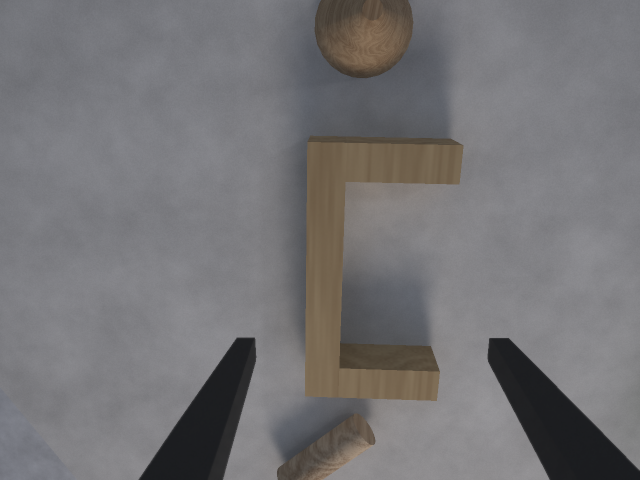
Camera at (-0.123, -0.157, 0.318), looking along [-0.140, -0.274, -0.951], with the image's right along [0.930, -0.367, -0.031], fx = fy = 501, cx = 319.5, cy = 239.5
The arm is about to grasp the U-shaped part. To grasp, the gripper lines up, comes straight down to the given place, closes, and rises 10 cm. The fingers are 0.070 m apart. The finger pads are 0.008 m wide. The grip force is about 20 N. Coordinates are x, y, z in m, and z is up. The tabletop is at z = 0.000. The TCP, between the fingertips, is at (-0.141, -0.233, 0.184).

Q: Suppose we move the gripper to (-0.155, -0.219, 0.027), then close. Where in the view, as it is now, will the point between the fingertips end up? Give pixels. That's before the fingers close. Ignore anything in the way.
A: (324, 200)

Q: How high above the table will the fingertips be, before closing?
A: 0.027 m

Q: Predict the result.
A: It's held firmly, and lifts cleanly.

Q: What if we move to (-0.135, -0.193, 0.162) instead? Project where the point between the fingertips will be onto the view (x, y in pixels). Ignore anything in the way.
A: (341, 203)

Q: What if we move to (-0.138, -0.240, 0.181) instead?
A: (387, 357)

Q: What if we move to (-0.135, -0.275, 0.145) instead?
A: (415, 380)

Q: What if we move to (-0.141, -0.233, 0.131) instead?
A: (362, 280)

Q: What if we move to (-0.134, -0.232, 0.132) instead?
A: (380, 273)

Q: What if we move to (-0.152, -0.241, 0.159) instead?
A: (347, 340)

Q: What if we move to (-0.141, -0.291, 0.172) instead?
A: (424, 466)

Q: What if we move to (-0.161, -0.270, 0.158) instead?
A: (352, 410)
